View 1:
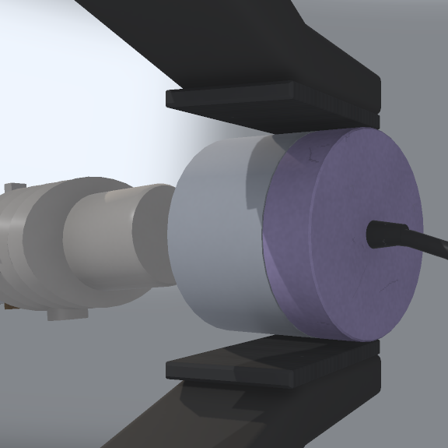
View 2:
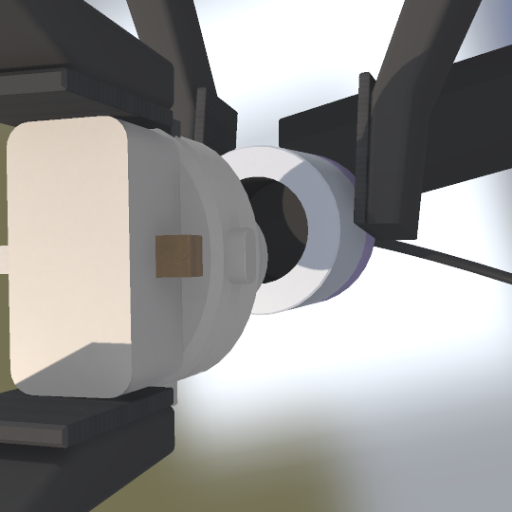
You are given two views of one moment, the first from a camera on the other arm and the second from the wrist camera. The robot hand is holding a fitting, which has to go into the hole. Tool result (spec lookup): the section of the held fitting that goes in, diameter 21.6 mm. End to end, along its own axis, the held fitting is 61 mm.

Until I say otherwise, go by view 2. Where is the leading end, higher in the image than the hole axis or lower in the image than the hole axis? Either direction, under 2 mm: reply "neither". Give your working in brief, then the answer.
Leading end at (213, 257), hole at (256, 230)
Gap along the axis ≈ 23.1 mm
Pushed straight in, it lands at (256, 253)
Its miss has a component of 23.5 px down in the image
Scale that way ≈ 4.76 px/mm
Offset = 23.5 / 4.76 = 4.9 mm
Answer: Lower
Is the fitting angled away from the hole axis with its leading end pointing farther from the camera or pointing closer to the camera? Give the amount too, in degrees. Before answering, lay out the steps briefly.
If it were straight, the fitting would be seen about 23° from end-on
It's seen about 18° from end-on
Its rear end leans 23 - 18 = 5° closer to the camera, so its leading end points farther from the camera
Answer: Farther, 5°
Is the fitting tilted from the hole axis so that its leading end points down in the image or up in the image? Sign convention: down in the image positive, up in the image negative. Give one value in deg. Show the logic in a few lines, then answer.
Leading end at (213, 257)
50 mm back along its center line: (102, 257)
If it were straight, that would be at (75, 269)
The difference has a component of 10.3 px up in the image
At about 7.08 px/mm, that's 10.3 / 7.08 = 1.5 mm
Its rear end leans asin(1.5 / 50) = 2° that way, so its leading end points down in the image
Answer: 2
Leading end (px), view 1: (169, 234)
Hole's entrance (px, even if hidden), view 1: (237, 234)
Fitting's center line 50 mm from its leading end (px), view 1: (17, 251)
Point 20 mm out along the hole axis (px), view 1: (162, 234)
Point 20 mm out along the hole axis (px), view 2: (219, 231)
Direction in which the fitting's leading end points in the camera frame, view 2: [0.37, -0.01, 0.93]
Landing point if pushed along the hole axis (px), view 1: (254, 234)
